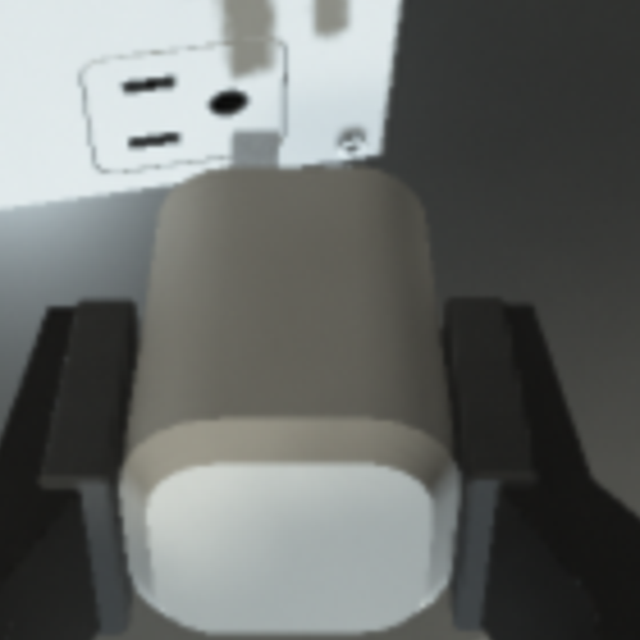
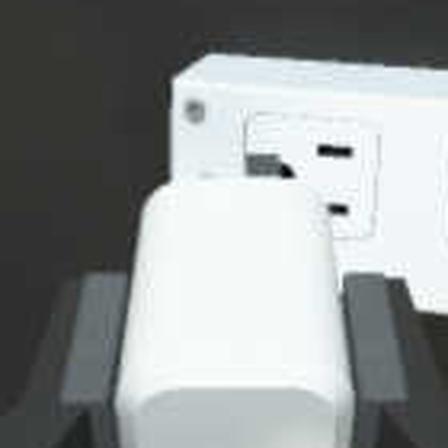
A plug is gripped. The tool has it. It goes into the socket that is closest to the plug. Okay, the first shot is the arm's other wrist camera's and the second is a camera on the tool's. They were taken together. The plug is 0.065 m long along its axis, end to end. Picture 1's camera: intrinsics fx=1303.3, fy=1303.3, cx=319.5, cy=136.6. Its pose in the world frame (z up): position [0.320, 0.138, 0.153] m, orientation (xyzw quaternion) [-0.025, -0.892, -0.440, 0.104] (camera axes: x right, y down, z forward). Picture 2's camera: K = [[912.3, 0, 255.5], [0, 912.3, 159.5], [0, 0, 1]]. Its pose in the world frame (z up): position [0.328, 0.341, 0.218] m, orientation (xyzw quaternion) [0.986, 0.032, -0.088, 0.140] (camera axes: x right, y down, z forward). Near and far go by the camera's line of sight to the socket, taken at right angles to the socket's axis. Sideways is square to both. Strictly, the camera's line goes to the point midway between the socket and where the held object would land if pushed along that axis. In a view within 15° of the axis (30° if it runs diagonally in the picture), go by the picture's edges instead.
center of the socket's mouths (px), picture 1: (187, 108)
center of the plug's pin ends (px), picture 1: (293, 171)
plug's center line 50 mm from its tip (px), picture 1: (291, 441)
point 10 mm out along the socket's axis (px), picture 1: (198, 163)
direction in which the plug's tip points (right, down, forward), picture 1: [-0.01, -0.56, 0.83]
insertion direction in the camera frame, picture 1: [-0.21, -0.78, 0.59]
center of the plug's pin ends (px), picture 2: (237, 182)
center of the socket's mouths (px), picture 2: (308, 178)
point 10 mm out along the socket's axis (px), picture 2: (302, 192)
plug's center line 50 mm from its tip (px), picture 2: (235, 370)
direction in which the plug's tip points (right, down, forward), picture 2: [-0.01, -0.56, 0.83]
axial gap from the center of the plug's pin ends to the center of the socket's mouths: 0.0124 m
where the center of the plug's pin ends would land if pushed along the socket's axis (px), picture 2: (248, 165)
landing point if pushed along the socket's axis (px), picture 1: (276, 104)
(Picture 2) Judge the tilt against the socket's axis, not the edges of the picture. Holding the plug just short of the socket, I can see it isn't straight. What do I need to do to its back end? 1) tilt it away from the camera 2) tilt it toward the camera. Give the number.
2
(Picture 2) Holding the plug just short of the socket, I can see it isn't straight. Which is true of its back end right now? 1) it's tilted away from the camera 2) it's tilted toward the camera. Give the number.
1
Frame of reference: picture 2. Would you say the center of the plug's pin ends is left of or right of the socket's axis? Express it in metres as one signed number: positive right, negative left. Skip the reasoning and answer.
-0.0124
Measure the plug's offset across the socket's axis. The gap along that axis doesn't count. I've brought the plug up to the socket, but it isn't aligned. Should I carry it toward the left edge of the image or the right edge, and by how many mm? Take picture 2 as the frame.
The right edge, 12.4 mm
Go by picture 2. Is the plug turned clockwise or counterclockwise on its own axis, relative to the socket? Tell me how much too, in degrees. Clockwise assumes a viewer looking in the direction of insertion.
counterclockwise, 0.3 degrees
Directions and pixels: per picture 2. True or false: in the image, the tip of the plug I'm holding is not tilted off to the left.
False
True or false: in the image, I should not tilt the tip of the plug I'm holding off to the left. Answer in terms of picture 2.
True
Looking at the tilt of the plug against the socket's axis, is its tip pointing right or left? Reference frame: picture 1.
right
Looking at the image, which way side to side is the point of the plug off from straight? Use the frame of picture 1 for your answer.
Right
